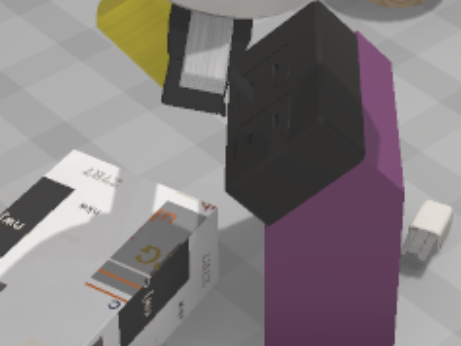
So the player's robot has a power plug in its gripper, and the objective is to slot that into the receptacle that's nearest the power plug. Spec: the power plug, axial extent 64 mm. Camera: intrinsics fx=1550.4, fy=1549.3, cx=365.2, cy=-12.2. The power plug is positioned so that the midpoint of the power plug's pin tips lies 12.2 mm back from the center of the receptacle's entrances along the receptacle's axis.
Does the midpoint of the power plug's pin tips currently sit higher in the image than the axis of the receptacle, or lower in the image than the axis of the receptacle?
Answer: higher

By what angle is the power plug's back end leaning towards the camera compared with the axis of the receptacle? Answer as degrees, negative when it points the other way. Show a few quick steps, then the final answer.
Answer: Tip at [239, 103]
50 mm back along its center line: [149, 17]
If it were straight, that would be at [140, 19]
The difference has a component of 4.5 px nearer to the camera
At about 1.03 px/mm, that's 4.5 / 1.03 = 4.4 mm
Its back end leans asin(4.4 / 50) = 5° that way, so its tip points further from the camera
=> +5

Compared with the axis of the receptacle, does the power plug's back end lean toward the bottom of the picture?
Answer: no

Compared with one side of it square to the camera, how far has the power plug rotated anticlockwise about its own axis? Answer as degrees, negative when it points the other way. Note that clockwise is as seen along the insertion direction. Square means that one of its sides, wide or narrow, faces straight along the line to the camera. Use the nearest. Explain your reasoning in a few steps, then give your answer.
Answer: Across its tip, its midline runs from [223, 112] to [254, 94]
Square to the camera, that would run from [225, 117] to [252, 89]
So it's rolled about 29° clockwise
=> -29

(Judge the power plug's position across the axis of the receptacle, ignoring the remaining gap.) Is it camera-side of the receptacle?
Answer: No.
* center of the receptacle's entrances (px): [262, 129]
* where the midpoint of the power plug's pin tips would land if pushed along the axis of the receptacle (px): [262, 122]
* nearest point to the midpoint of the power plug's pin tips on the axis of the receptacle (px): [239, 109]
